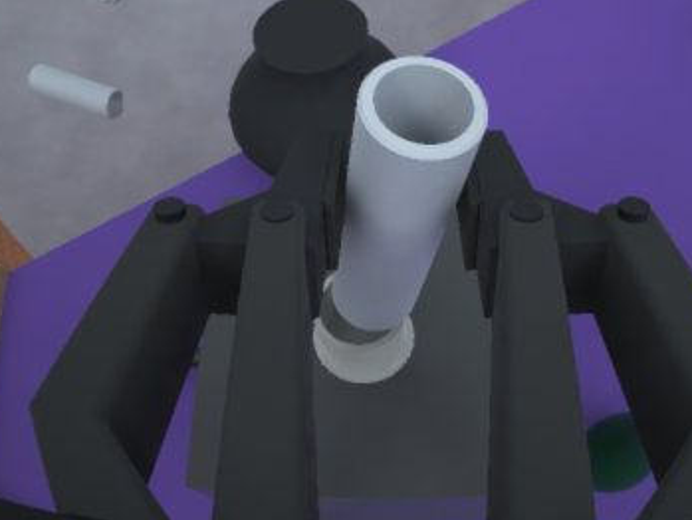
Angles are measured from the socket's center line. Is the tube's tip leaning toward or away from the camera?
It's leaning away from the camera.

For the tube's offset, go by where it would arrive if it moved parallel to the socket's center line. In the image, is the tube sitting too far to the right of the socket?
Yes

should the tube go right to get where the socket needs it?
no

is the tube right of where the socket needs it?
yes

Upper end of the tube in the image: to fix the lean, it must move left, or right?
left

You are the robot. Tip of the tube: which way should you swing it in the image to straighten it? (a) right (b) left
a
